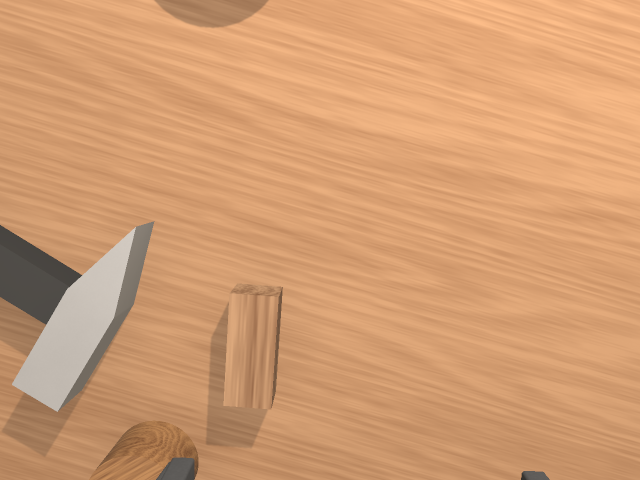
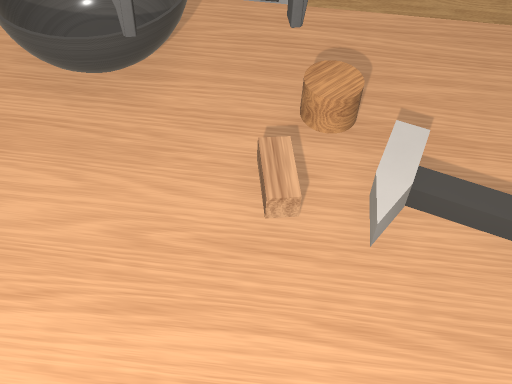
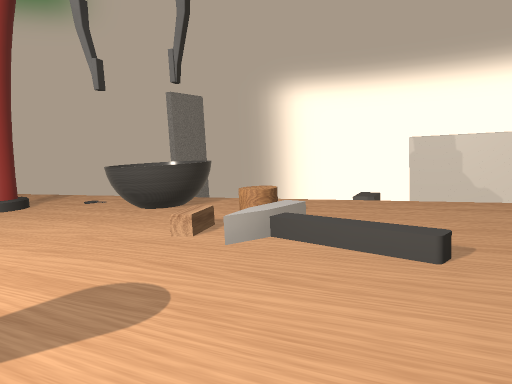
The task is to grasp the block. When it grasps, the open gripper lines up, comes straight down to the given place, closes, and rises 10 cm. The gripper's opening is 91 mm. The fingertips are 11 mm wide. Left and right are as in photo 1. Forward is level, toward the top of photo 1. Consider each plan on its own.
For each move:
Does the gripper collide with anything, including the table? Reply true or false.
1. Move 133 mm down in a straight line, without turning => false
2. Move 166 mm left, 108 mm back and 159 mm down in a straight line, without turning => true
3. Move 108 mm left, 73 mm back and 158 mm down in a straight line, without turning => false
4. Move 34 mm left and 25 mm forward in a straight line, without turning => false
